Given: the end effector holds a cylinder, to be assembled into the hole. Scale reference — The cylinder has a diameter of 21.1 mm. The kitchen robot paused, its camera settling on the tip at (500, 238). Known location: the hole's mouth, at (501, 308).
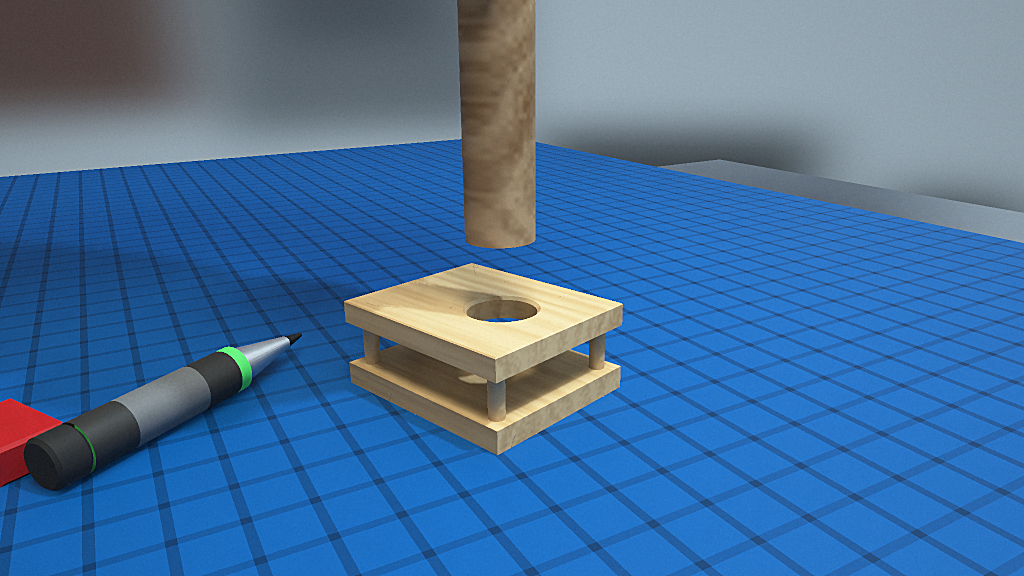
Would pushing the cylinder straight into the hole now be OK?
Yes. It's lined up and straight, so guide it straight in.

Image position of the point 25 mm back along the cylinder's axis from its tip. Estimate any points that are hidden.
(498, 154)

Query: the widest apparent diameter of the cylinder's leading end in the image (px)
70

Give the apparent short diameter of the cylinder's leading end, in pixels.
18

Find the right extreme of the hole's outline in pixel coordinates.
(537, 307)

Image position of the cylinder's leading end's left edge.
(465, 239)

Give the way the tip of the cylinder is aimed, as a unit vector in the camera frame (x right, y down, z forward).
[0.01, 0.95, 0.32]

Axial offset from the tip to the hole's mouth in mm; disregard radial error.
22.1 mm

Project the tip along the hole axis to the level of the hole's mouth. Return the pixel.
(501, 308)
